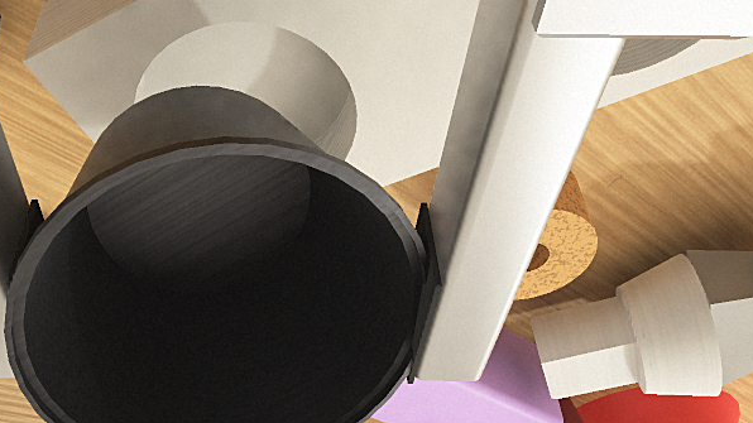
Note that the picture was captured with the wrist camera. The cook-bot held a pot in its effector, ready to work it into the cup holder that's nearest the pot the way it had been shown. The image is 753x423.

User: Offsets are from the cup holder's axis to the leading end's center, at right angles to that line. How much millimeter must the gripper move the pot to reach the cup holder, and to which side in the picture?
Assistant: 8.5 mm to the right
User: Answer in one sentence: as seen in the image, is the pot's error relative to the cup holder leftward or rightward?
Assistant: Its error is leftward.
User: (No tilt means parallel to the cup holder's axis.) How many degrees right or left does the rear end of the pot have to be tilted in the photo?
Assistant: 9° left.
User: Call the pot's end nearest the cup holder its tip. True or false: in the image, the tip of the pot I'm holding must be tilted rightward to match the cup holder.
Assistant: True
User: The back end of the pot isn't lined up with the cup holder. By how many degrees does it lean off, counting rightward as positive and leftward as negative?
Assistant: +9°
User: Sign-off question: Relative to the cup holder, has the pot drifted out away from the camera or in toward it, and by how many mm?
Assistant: Out away from the camera, 1.0 mm
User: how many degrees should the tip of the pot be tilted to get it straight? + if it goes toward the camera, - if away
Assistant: +14°
